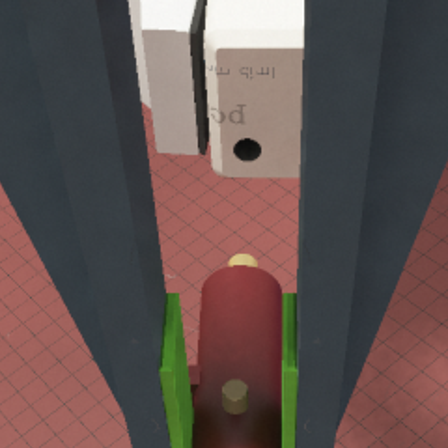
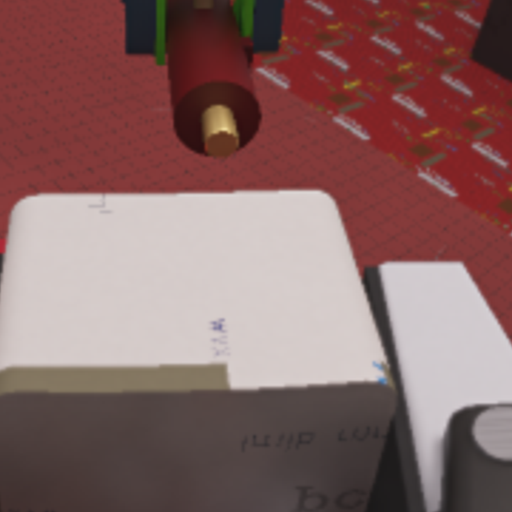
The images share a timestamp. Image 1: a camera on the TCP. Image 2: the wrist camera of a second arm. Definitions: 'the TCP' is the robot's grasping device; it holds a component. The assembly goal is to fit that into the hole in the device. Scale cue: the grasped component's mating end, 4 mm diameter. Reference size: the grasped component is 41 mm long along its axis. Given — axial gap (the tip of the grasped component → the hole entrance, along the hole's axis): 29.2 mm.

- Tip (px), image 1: (243, 263)
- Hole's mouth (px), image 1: (247, 150)
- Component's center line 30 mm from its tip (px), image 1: (236, 444)
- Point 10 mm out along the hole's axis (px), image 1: (246, 192)
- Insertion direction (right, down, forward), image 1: [0.00, -0.83, 0.55]
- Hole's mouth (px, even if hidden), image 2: (249, 345)
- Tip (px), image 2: (221, 144)
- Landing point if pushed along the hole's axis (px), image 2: (252, 314)
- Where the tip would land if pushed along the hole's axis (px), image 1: (247, 128)
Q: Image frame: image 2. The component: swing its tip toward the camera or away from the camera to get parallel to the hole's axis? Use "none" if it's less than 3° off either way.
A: none
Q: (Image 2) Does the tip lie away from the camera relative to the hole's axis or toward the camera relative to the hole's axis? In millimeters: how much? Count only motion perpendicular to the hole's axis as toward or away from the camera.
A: Toward, 4.0 mm
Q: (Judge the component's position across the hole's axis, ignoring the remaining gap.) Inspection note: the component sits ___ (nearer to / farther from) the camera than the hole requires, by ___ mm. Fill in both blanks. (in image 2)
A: Nearer to, 4.0 mm
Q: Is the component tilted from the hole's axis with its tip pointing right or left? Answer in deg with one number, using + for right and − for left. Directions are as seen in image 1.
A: 0.2
